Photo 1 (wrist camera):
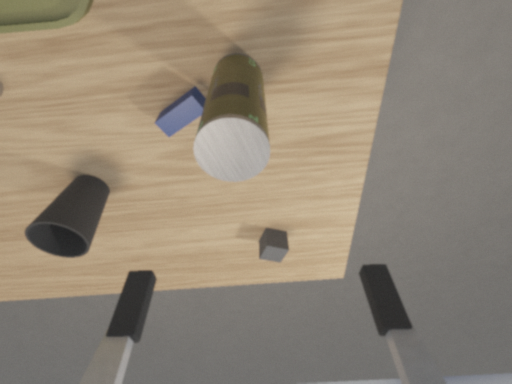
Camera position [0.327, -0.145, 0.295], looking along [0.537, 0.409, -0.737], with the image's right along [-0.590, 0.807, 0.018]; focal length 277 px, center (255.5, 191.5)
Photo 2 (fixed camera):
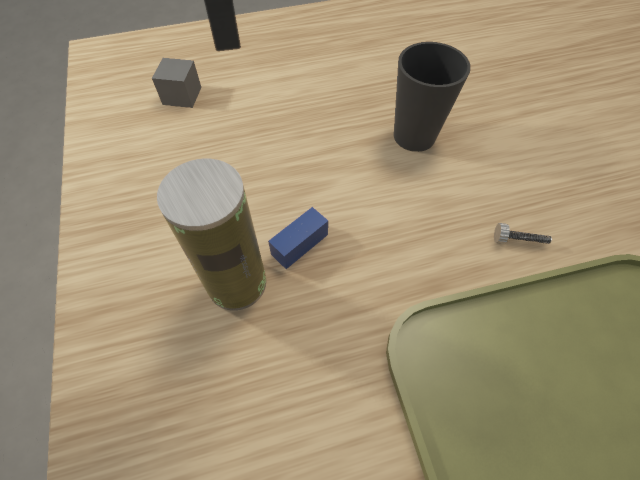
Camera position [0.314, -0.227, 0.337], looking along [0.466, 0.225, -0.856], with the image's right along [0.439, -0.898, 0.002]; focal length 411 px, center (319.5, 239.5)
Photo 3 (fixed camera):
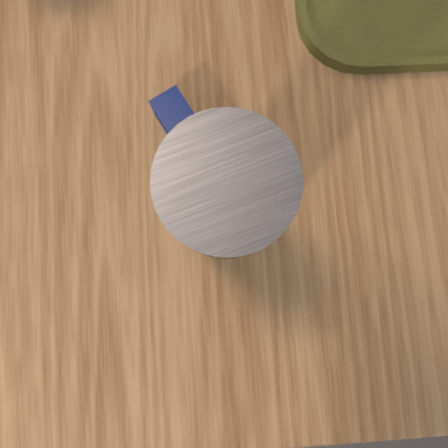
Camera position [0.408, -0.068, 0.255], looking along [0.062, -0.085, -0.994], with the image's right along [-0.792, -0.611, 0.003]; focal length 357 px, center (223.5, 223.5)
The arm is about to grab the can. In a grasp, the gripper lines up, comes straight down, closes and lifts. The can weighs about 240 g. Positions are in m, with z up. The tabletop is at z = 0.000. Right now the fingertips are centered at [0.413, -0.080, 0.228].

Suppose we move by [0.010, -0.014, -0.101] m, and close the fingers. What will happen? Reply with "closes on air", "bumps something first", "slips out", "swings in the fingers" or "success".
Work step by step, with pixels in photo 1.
Open fingertips: [167, 146] and [293, 143]
Their height above the table: 0.127 m
Way in: clear.
The fingers overlap it by 0.007 m from their tips.
Width at the pads: 0.052 m
Once gripped, the pads press on it head-on.
Weight: about 240 g
Center of mass: [235, 109], 0.002 m horizontally from the middle of where it's gripped
The pads can hold that.
Answer: success

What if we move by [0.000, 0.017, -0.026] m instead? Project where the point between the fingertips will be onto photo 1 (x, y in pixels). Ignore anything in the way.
[281, 238]

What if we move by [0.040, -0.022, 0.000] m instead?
[173, 294]
